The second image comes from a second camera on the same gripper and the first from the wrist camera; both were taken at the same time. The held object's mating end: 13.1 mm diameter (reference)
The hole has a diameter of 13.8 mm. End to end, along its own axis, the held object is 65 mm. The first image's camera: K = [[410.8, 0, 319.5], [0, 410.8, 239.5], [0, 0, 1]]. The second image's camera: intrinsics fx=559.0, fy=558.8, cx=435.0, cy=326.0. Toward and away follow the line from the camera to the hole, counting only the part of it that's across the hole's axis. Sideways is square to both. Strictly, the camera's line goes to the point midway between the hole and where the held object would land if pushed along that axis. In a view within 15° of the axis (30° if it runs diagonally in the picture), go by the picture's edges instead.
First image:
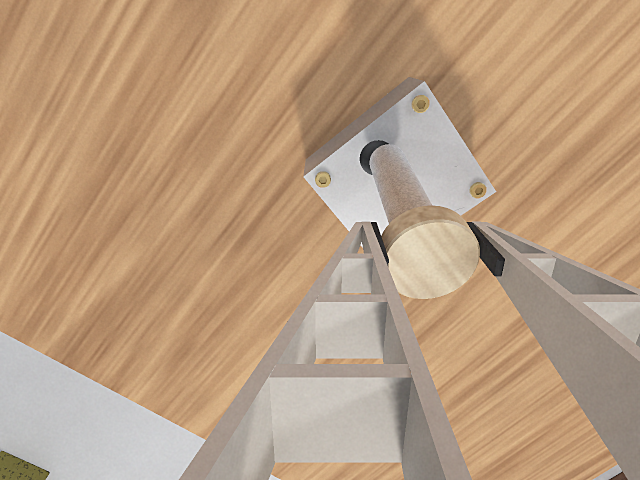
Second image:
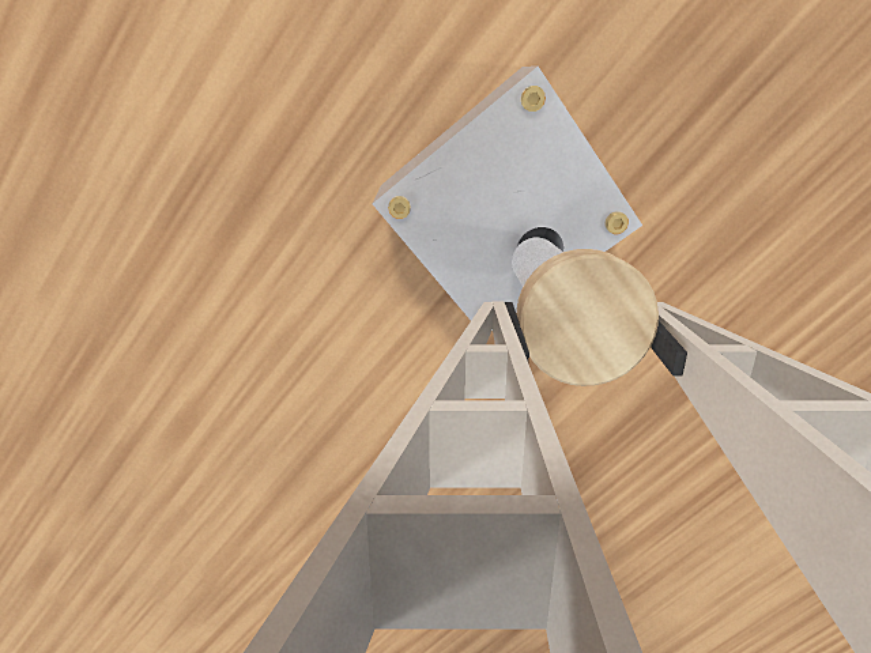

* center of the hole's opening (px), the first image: (377, 158)
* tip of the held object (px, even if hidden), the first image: (386, 159)
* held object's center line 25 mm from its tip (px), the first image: (399, 189)
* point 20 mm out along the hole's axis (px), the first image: (384, 171)
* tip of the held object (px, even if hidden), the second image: (534, 260)
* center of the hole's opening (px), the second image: (540, 250)
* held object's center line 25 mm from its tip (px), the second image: (549, 277)
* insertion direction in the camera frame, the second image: [0.00, -0.41, 0.91]
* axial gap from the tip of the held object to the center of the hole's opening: 0.7 cm
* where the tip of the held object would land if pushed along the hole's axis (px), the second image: (531, 253)
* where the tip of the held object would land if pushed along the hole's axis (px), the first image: (384, 155)
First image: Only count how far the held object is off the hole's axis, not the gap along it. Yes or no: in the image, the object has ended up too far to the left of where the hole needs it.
No
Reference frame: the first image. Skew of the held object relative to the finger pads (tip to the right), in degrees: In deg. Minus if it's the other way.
-2
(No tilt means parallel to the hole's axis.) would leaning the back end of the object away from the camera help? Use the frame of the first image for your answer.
no
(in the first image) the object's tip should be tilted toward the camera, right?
no
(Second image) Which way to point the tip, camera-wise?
Toward the camera.
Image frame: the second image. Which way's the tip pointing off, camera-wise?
Away from the camera.
